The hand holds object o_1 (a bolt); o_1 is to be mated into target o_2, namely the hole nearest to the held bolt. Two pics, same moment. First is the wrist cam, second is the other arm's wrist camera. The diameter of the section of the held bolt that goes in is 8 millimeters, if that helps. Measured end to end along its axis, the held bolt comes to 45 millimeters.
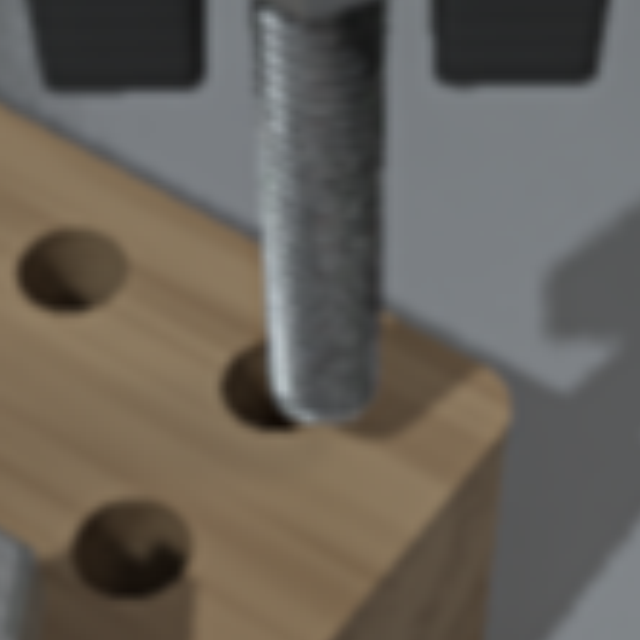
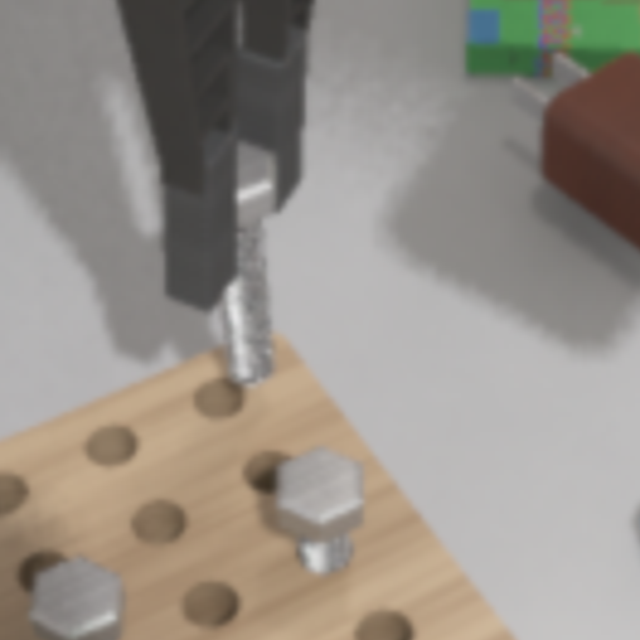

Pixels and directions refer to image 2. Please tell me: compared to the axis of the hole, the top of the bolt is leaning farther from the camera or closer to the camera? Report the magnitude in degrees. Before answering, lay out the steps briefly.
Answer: Bottom at [251, 368]
20 mm back along its center line: [242, 284]
If it were straight, that would be at [242, 284]
The difference has a component of 0.0 px farther from the camera
At about 4.63 px/mm, that's 0.0 / 4.63 = 0.0 mm
Its top leans asin(0.0 / 20) = 0° that way
=> 0°
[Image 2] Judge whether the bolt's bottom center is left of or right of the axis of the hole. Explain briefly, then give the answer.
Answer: Bottom at [251, 368], hole at [219, 398]
Gap along the axis ≈ 6.1 mm
Pushed straight in, it lands at [254, 392]
Its miss has a component of 35.4 px right
Scale that way ≈ 6.03 px/mm
Offset = 35.4 / 6.03 = 5.9 mm
=> right
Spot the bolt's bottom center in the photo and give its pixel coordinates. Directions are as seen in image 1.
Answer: [325, 382]
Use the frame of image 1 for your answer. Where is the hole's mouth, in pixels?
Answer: [278, 385]
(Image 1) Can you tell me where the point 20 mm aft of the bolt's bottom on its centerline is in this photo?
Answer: [322, 176]
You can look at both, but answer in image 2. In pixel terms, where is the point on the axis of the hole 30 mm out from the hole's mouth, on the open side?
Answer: [203, 273]
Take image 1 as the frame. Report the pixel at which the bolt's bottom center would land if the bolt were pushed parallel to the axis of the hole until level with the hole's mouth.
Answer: [326, 436]
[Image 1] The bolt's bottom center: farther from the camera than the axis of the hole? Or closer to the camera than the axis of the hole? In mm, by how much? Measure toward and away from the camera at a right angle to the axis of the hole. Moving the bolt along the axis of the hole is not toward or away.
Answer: 4.8 mm closer
